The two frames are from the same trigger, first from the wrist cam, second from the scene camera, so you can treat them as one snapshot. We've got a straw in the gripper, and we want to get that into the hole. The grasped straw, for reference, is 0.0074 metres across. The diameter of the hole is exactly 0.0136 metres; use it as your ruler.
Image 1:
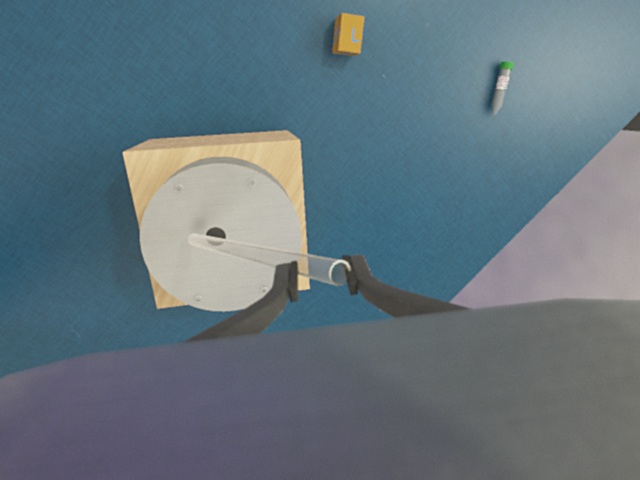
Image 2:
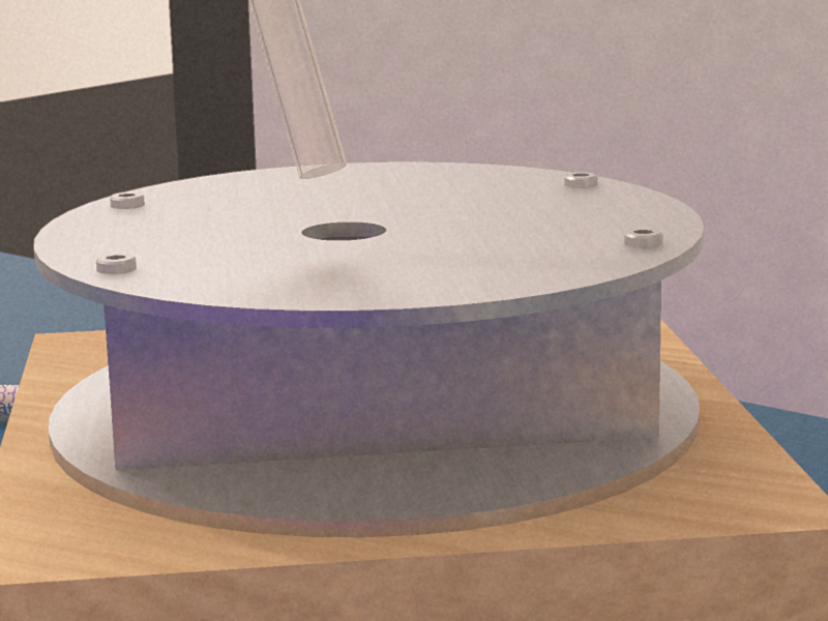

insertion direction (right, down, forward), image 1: [-0.19, -0.34, 0.92]
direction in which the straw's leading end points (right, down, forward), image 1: [-0.53, -0.06, 0.84]

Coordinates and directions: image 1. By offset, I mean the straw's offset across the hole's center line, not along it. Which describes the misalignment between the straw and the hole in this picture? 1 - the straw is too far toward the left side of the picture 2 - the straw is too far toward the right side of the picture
1

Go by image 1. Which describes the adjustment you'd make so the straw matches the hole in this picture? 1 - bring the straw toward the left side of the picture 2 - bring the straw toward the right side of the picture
2
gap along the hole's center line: 12.2 mm
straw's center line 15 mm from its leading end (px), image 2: [296, 76]
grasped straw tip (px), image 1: [193, 239]
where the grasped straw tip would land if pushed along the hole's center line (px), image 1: [195, 233]
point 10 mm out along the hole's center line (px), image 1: [214, 241]

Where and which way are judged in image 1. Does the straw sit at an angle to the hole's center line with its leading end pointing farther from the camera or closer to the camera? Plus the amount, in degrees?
20.6° farther

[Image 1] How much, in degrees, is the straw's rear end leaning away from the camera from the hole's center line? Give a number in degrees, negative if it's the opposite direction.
-20.6
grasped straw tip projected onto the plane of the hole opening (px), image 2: [325, 250]

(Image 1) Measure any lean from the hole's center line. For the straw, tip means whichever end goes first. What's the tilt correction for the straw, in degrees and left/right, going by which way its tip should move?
16.2° right

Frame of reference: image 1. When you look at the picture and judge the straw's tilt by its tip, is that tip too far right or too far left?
The tip is too far left.
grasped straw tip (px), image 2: [323, 171]
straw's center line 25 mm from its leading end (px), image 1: [204, 242]
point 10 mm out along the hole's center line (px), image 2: [342, 168]
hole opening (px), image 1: [215, 236]
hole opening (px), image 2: [344, 231]
